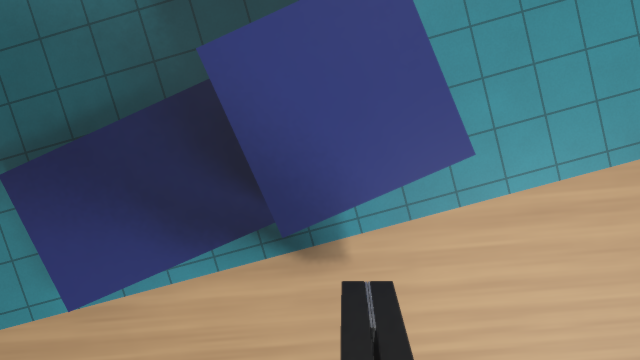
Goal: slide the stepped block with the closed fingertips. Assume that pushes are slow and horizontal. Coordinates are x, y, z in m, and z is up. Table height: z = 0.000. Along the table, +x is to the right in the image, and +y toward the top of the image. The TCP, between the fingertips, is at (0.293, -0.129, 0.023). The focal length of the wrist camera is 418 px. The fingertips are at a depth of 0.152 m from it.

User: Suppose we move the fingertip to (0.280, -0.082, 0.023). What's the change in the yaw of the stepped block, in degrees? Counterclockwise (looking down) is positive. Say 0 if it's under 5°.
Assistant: 8
